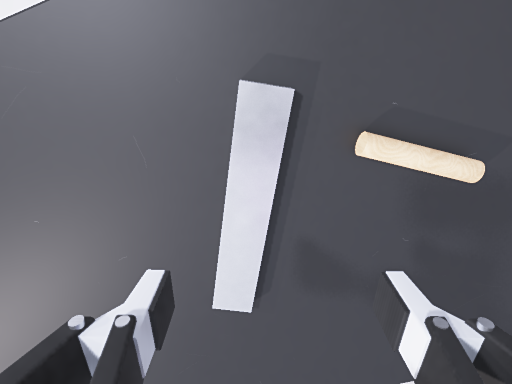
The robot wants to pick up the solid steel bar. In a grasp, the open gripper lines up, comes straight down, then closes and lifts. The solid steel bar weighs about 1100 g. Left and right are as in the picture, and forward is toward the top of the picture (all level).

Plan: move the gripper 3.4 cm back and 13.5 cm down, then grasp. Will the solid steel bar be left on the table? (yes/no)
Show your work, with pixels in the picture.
Open fingertips: (215, 213) and (312, 213)
Their height above the table: 0.7 cm
Way in: clear.
The fingers overlap it by 0.8 cm from their tips.
Width at the pads: 4.2 cm
Once gripped, the pads press on it head-on.
Weight: about 1100 g
Center of mass: (246, 213), 0.1 cm horizontally from the middle of where it's gripped
The pads can hold that.
Answer: no

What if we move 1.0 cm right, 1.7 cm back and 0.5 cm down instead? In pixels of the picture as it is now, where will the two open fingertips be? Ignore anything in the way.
(199, 307) and (385, 308)

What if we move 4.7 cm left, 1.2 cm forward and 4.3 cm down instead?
(107, 217) and (266, 218)

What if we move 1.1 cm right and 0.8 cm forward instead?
(195, 275) and (403, 276)

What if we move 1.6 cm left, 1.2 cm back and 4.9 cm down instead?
(171, 246) and (316, 247)

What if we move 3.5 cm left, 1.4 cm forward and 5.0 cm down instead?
(132, 208) and (286, 209)

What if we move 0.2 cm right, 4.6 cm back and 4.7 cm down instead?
(203, 291) and (339, 292)
